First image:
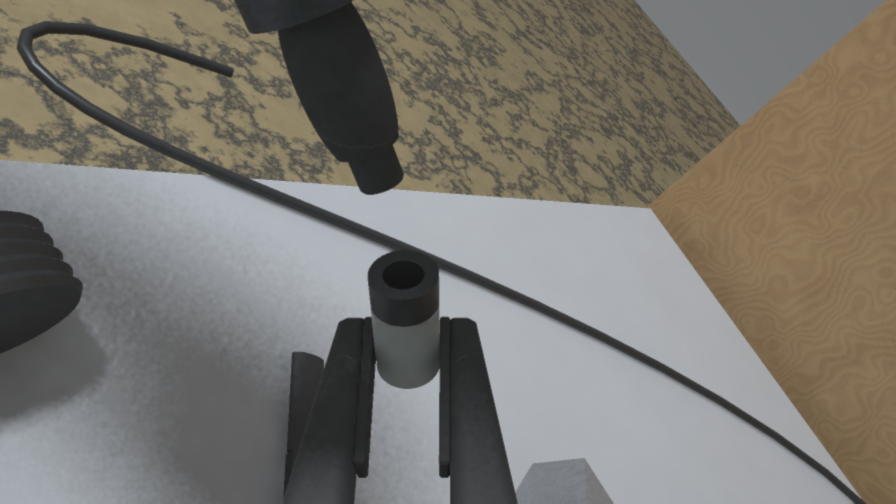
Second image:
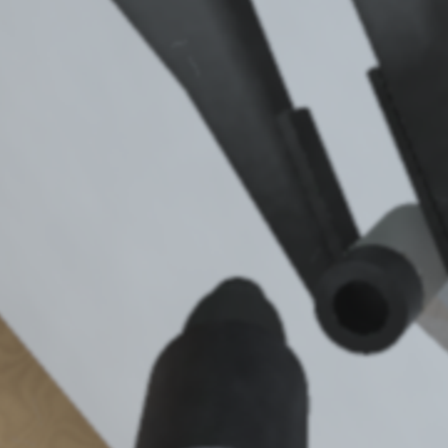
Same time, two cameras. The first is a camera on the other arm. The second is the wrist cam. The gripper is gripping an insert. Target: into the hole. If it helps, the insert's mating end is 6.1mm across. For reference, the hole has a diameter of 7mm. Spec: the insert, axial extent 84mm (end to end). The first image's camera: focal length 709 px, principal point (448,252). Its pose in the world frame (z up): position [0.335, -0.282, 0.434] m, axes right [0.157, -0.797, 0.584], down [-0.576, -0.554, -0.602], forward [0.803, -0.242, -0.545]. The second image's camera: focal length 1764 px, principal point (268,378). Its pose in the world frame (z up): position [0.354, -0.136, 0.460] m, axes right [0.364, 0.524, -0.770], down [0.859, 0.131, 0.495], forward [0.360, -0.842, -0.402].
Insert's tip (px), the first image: (382,182)
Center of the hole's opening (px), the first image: (403,273)
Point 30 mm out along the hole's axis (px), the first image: (394,116)
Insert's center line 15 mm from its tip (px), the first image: (338,74)
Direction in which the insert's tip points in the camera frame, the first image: [0.30, 0.81, 0.51]
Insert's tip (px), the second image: (238,302)
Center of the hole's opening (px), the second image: (359,308)
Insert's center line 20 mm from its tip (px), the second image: (229,380)
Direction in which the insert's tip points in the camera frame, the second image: [0.02, -0.40, 0.91]
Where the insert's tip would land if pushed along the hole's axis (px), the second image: (325,223)
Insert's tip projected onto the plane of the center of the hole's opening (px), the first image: (393,323)
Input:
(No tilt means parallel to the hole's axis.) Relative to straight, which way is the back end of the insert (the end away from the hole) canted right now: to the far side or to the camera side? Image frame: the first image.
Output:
Far side
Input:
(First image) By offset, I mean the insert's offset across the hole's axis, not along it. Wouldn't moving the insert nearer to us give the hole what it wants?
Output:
No
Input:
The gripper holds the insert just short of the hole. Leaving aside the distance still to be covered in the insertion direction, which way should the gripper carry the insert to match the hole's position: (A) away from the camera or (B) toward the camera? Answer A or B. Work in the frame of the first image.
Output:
A
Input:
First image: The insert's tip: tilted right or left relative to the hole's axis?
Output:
Right
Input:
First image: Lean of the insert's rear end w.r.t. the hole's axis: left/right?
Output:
Left
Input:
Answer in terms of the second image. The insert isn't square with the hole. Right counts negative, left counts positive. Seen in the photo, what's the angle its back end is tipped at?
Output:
-20.1°
